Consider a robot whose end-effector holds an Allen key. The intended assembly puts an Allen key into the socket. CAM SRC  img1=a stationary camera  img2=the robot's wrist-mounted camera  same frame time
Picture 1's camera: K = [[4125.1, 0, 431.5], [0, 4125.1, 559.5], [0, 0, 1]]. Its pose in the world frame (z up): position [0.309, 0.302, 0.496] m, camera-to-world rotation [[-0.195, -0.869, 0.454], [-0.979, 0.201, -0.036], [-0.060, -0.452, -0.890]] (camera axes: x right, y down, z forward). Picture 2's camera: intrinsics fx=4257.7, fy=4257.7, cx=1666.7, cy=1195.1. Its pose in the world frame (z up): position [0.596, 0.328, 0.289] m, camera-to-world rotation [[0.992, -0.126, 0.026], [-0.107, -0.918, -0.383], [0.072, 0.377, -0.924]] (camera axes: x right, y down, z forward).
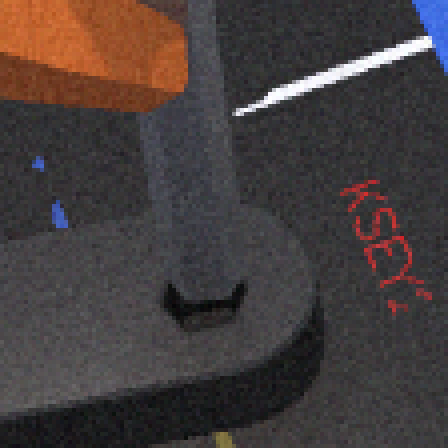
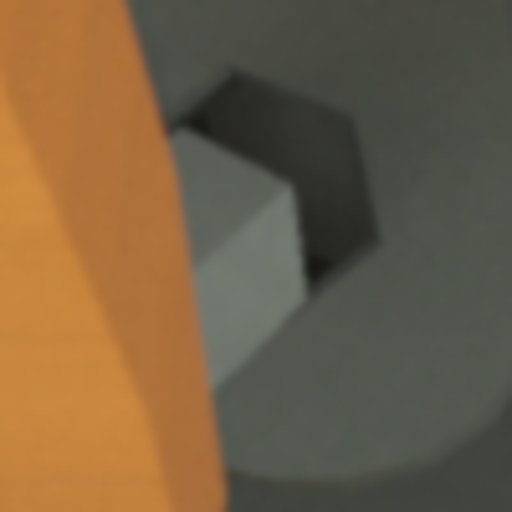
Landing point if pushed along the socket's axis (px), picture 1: (212, 299)
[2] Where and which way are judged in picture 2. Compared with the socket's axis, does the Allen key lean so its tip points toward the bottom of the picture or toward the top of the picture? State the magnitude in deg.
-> 2° up
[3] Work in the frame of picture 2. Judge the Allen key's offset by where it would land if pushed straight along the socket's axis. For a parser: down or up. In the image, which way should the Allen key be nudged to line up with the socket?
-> up
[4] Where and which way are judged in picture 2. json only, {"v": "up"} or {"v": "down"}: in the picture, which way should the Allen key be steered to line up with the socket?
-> {"v": "up"}
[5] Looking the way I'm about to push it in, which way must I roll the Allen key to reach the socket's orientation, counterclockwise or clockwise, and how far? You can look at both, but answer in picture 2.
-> Counterclockwise, 6°.
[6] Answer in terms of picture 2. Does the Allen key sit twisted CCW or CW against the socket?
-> It sits twisted 6° CW.
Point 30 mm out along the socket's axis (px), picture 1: (171, 147)
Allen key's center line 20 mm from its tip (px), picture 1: (191, 173)
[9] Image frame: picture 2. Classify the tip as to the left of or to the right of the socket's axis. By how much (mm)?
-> 0.9 mm left
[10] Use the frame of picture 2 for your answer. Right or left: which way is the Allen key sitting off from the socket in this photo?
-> left
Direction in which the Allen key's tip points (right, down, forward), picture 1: [0.03, 0.45, 0.89]
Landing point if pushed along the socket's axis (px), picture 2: (236, 217)
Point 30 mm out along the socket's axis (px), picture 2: (57, 329)
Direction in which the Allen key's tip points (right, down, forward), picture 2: [-0.07, -0.41, 0.91]
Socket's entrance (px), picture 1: (203, 293)
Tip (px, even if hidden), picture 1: (206, 271)
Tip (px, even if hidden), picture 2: (201, 241)
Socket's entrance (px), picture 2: (255, 194)
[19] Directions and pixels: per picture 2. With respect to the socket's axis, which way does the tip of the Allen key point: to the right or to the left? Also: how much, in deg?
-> 0°
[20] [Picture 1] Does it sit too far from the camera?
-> No.
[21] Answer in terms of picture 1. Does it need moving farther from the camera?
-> Yes.
